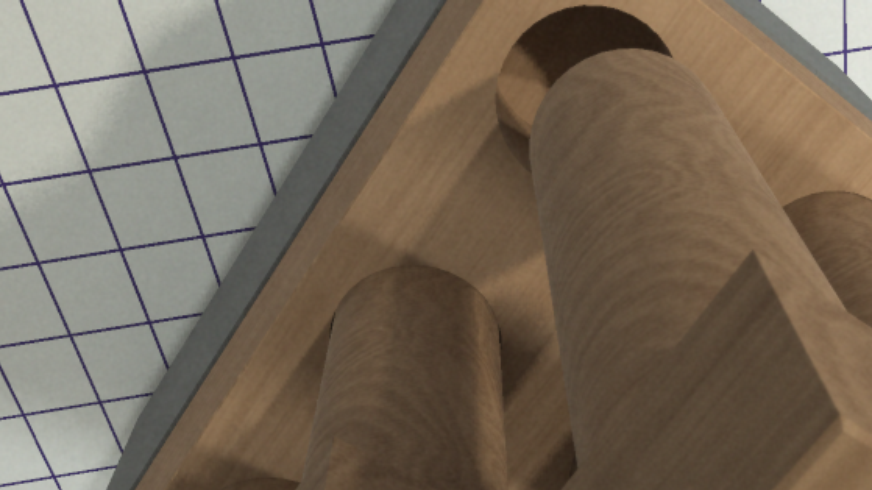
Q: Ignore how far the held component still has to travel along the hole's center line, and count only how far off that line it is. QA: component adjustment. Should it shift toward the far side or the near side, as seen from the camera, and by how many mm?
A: Near side, 3.4 mm

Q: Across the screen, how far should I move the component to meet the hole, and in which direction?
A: 3.4 mm to the left

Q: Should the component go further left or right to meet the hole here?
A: left
